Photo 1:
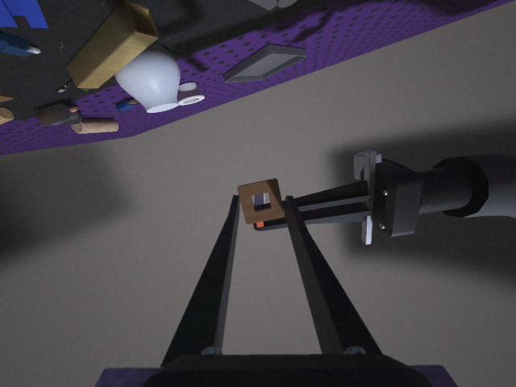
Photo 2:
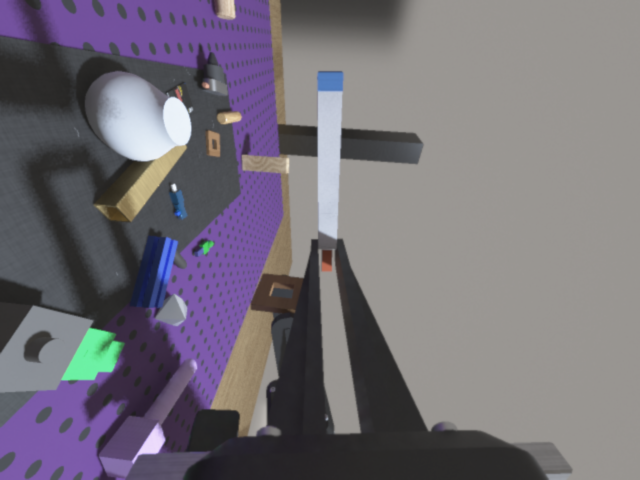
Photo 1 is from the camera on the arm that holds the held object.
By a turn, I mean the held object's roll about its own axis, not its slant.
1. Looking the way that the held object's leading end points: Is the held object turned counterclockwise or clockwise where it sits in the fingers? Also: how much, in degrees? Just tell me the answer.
14° counterclockwise

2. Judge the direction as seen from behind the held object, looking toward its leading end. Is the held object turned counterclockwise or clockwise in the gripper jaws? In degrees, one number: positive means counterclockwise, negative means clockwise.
14
